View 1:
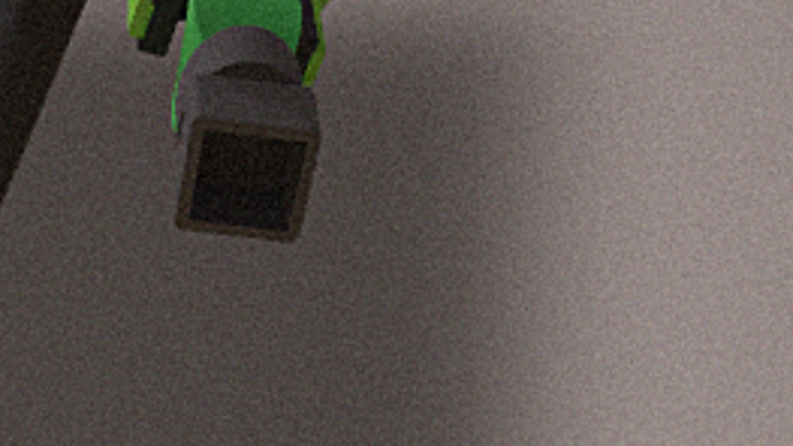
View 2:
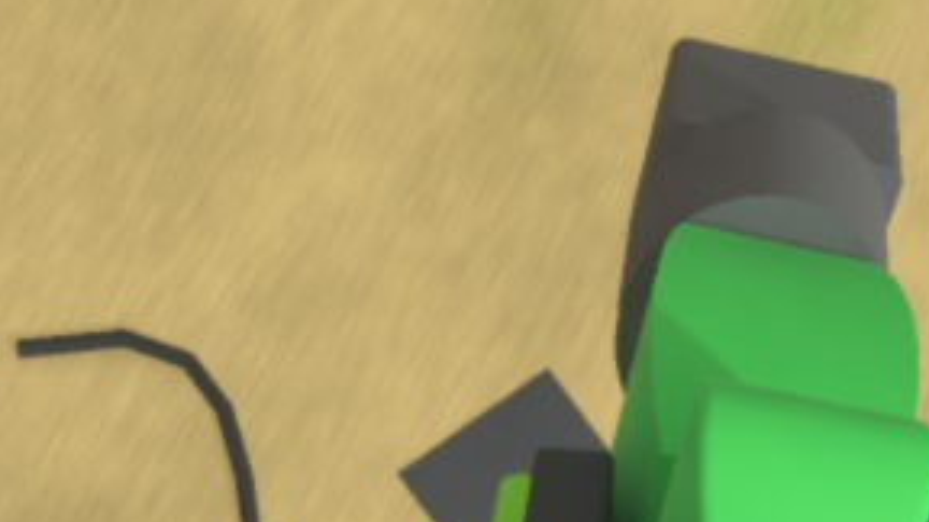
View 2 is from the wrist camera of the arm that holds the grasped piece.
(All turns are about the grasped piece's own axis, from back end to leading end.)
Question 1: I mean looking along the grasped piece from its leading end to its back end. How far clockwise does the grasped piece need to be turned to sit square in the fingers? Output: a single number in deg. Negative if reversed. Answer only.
+10

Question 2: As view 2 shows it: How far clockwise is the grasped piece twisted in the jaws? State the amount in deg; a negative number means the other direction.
+10
